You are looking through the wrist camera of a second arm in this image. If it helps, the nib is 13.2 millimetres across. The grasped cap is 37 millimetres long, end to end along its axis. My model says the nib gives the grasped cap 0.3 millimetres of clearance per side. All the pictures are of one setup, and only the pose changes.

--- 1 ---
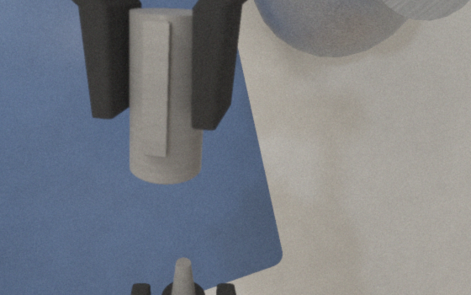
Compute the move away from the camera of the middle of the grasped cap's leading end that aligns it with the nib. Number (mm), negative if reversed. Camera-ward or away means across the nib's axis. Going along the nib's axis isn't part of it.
0.9
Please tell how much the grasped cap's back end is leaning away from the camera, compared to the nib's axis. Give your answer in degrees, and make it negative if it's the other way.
-1
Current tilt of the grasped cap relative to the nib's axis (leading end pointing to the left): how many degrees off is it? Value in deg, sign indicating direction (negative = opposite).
2
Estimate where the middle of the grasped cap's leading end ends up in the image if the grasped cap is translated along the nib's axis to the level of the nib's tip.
(166, 265)
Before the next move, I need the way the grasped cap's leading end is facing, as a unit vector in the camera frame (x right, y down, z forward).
[-0.04, 0.97, 0.25]

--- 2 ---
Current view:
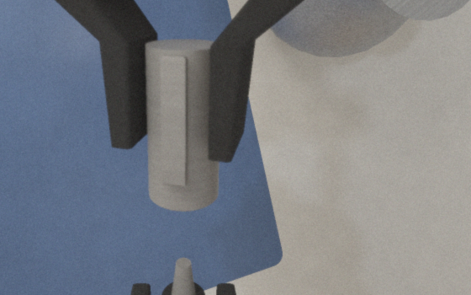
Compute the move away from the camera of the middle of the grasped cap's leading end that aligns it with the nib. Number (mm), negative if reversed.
0.0
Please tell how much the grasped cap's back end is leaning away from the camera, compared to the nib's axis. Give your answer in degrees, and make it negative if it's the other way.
0
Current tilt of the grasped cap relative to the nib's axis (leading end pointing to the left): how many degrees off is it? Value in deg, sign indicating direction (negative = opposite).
0
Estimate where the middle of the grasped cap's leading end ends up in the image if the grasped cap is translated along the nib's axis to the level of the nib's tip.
(183, 262)
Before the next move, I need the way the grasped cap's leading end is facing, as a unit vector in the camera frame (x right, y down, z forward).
[0.00, 0.97, 0.23]

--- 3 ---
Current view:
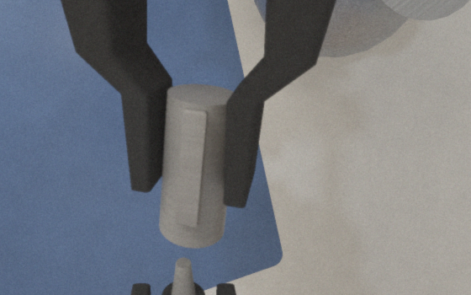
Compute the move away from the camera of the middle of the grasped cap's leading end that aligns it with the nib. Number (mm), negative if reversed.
-4.1
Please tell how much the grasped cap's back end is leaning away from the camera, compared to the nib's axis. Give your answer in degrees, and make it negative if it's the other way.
-1
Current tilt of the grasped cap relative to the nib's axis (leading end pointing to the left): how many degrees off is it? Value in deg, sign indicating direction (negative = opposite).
4
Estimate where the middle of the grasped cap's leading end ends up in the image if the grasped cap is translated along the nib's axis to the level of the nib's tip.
(191, 252)
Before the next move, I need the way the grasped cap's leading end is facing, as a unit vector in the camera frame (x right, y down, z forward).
[-0.07, 0.97, 0.24]

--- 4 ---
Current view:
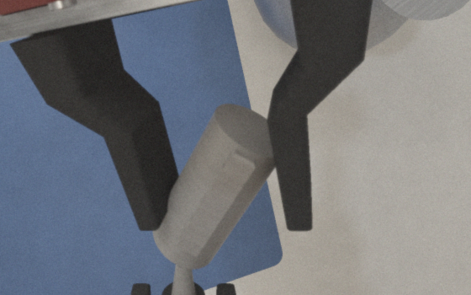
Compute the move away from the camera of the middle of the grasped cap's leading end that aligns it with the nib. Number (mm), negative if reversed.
-0.2
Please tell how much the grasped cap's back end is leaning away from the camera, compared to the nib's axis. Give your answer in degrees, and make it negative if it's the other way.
-14
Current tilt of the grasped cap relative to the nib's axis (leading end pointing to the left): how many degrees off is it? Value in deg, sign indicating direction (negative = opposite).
23
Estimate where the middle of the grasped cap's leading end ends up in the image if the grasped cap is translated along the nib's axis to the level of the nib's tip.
(183, 262)
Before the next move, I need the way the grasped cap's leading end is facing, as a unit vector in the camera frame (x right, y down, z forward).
[-0.39, 0.82, 0.43]

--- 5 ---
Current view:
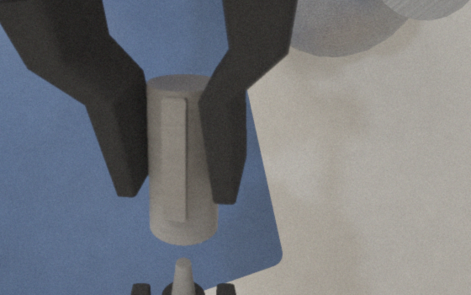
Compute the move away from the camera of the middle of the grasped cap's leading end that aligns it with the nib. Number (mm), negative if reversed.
0.0
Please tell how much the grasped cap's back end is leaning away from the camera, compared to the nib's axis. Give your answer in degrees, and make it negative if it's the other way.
0
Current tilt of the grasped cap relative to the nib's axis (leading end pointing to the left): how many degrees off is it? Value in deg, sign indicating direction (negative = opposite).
0
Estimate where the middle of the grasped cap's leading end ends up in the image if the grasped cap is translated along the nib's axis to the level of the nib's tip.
(183, 262)
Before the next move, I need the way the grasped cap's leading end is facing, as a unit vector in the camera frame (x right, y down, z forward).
[0.00, 0.97, 0.22]

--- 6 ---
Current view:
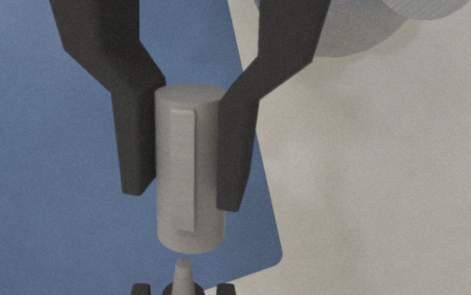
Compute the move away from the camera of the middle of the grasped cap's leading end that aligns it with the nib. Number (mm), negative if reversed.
-0.3
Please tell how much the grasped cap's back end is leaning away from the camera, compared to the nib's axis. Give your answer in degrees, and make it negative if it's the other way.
0
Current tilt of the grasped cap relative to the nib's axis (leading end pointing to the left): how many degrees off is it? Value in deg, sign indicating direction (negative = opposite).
0
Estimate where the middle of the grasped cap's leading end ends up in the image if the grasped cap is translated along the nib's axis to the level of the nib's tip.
(190, 262)
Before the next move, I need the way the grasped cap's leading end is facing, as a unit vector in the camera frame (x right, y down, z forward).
[0.00, 0.97, 0.23]

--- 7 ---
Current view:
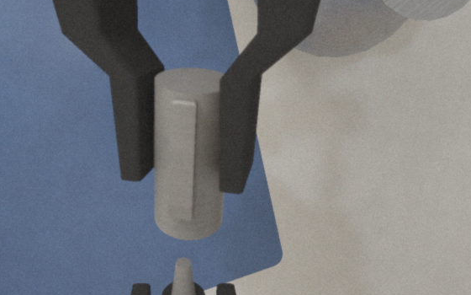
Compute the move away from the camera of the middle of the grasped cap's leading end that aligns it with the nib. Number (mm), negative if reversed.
-1.0
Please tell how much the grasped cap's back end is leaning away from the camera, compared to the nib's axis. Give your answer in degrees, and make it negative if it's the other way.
-6
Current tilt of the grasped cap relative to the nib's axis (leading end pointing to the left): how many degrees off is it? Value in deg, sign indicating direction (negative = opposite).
2
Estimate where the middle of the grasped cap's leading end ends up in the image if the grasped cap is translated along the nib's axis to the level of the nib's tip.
(188, 260)
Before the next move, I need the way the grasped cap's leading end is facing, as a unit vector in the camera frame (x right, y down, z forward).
[-0.03, 0.94, 0.33]

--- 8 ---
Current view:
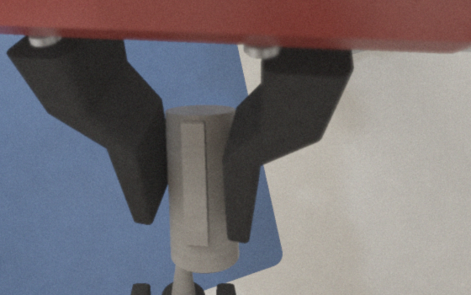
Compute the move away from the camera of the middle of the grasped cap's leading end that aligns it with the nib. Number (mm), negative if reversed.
1.6
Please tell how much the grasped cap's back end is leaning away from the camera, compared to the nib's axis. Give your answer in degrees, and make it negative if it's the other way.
9
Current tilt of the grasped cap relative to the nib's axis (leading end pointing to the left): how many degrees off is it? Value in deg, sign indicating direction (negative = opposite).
-2
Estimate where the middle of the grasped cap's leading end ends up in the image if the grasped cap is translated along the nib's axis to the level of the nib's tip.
(204, 267)
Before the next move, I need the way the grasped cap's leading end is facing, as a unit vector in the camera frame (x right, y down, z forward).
[0.04, 1.00, 0.06]
